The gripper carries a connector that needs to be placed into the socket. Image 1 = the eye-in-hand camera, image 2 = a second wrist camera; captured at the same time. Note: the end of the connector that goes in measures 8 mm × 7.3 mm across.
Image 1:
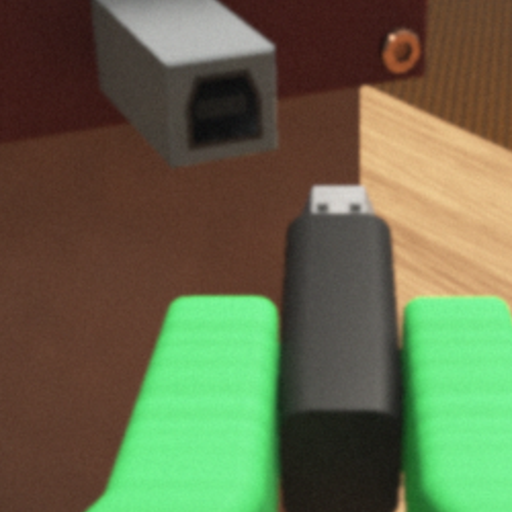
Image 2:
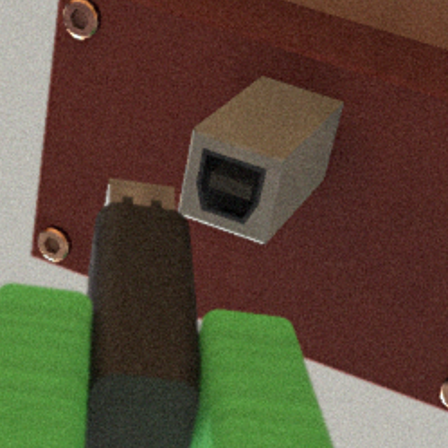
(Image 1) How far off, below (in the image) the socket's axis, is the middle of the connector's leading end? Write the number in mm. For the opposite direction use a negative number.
4.5
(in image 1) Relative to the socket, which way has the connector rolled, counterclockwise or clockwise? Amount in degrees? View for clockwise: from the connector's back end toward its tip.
counterclockwise, 0.4°
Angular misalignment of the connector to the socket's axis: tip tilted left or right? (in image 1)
right
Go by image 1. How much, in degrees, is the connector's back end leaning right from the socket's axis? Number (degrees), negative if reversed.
-25.1
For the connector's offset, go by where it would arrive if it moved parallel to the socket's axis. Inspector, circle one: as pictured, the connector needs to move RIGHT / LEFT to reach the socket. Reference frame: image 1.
Left
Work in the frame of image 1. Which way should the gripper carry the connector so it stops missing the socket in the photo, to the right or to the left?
It should carry it to the left.
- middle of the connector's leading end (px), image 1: (338, 215)
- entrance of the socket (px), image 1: (224, 109)
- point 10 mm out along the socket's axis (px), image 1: (255, 138)
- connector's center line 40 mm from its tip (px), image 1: (340, 421)
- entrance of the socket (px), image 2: (228, 188)
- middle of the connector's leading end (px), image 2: (137, 208)
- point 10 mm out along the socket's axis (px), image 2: (202, 212)
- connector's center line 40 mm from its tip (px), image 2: (139, 389)
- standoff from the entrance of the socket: 24.0 mm
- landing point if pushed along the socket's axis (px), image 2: (208, 150)
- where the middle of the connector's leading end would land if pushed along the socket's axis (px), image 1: (256, 138)
